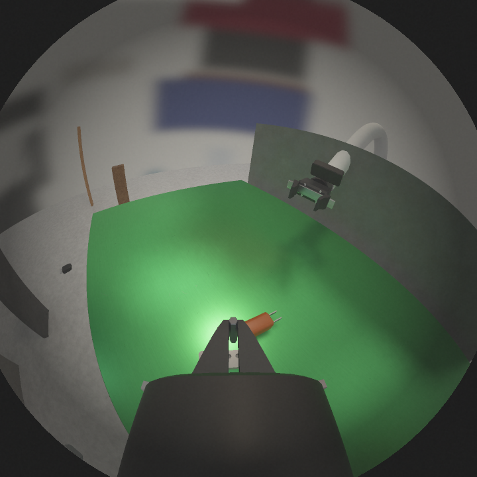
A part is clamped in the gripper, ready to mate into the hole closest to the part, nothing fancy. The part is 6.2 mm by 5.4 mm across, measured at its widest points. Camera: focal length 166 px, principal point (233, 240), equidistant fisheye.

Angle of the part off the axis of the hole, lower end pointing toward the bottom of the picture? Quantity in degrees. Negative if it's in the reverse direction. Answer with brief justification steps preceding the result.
Lower end at (233, 340)
30 mm back along its center line: (233, 326)
If it were straight, that would be at (237, 327)
The difference has a component of 1.2 px toward the top of the picture
At about 1.31 px/mm, that's 1.2 / 1.31 = 0.9 mm
Its tail end leans asin(0.9 / 30) = 2° that way, so its lower end points toward the bottom of the picture
Answer: +2

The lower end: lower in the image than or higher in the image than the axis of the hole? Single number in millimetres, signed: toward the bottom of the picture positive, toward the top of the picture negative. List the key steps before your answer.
Lower end at (233, 340), hole at (228, 356)
Gap along the axis ≈ 68.5 mm
Pushed straight in, it lands at (227, 356)
Its miss has a component of 0.1 px toward the bottom of the picture
Scale that way ≈ 0.77 px/mm
Offset = 0.1 / 0.77 = 0.1 mm
Answer: +0.1

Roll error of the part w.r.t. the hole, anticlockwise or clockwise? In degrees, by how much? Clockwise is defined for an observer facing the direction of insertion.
Unclear from this view: probably between 40° clockwise and 9° anticlockwise. I'd look again from closer, or from another side.

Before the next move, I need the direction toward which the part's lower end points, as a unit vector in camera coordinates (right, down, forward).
[0.00, 0.81, 0.59]

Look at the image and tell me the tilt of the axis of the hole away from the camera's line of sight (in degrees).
13
